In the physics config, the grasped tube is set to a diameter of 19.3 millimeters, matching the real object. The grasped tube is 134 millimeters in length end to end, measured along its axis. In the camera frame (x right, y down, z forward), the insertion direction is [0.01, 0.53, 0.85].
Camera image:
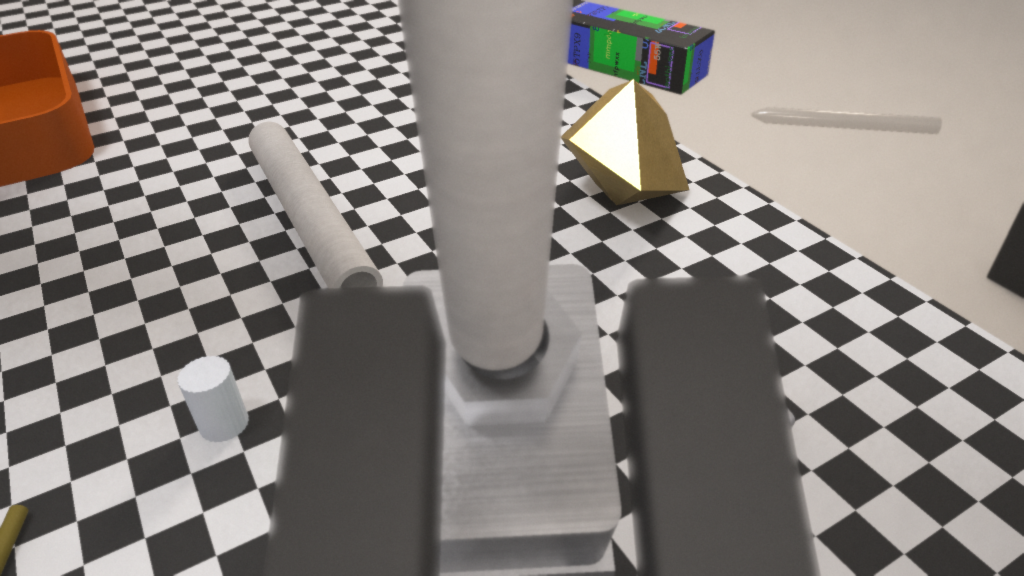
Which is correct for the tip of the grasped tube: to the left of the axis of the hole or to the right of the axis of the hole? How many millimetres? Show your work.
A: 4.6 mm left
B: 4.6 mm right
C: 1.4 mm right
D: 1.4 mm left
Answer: Tip at [495, 326], hole at [502, 336]
Gap along the axis ≈ 7.3 mm
Pushed straight in, it lands at [496, 343]
Its miss has a component of 6.5 px left
Scale that way ≈ 4.67 px/mm
Offset = 6.5 / 4.67 = 1.4 mm
=> D
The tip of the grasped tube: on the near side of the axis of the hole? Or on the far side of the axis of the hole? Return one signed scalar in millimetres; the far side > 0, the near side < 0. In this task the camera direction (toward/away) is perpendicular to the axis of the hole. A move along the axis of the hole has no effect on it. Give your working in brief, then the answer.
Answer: Tip at [495, 326], hole at [502, 336]
Gap along the axis ≈ 7.3 mm
Pushed straight in, it lands at [496, 343]
Its miss has a component of 6.6 px to the near side
Scale that way ≈ 4.12 px/mm
Offset = 6.6 / 4.12 = 1.6 mm
=> -1.6
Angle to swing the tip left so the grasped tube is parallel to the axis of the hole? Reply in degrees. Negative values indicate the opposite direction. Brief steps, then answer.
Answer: Tip at [495, 326]
50 mm back along its center line: [491, 170]
If it were straight, that would be at [488, 160]
The difference has a component of 2.6 px right
At about 6.79 px/mm, that's 2.6 / 6.79 = 0.4 mm
Its tail end leans asin(0.4 / 50) = 0° that way
=> 0
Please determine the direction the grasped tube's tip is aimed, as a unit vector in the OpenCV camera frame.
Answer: [0.00, 0.50, 0.87]
